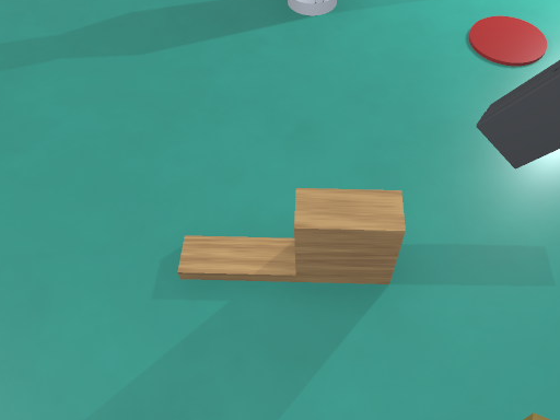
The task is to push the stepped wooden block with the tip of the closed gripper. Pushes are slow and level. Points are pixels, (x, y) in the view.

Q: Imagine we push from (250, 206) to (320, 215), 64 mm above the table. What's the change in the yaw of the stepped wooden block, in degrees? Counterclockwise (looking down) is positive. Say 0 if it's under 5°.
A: 0
